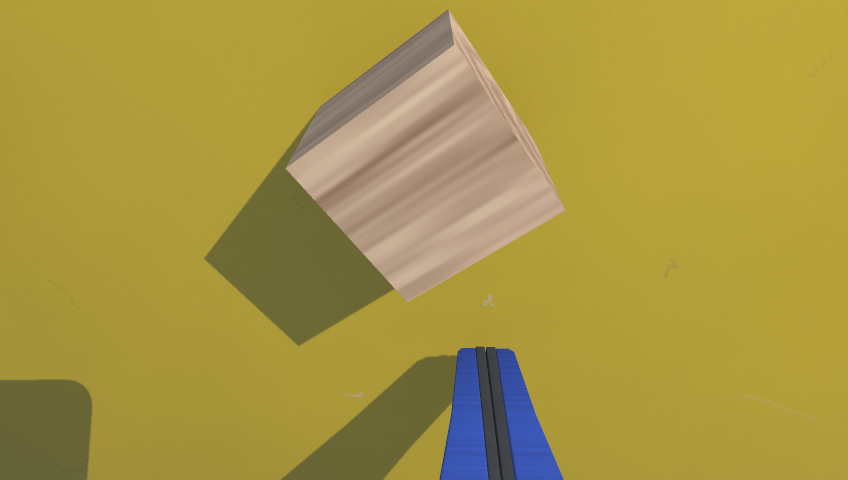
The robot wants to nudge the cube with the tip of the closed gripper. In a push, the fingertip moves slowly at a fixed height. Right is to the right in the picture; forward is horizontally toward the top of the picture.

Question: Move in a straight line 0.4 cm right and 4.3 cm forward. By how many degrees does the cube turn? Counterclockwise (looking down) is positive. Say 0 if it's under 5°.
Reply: 35

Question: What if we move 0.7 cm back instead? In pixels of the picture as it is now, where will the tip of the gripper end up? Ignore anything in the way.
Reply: [482, 388]
